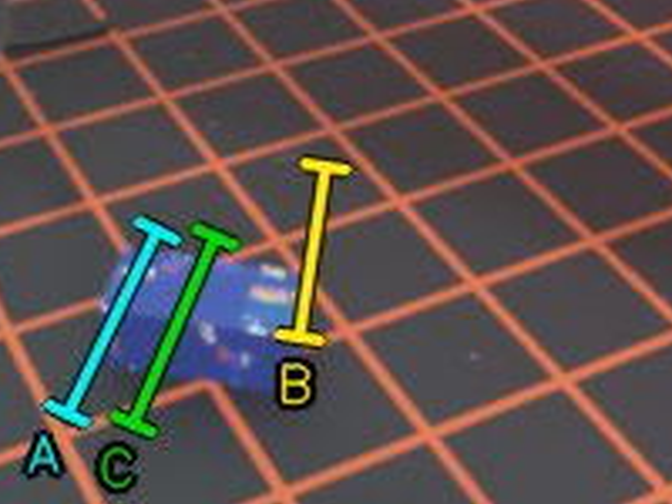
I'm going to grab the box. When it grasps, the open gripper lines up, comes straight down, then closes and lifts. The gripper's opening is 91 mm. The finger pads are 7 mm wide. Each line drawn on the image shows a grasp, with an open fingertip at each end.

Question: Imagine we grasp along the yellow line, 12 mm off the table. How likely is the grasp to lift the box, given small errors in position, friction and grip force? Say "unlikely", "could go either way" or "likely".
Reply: unlikely
